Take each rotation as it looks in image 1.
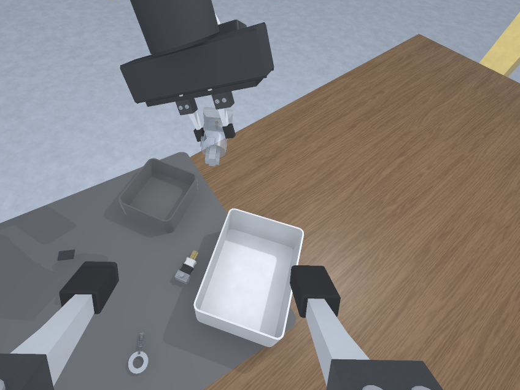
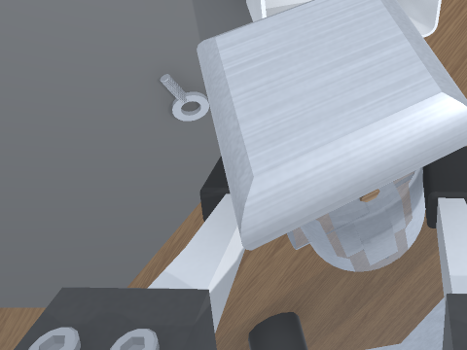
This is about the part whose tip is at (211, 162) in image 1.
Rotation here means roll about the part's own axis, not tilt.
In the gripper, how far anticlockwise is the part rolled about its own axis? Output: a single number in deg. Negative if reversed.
-25.9
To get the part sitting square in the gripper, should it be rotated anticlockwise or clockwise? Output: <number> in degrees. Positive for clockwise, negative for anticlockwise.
-25.9
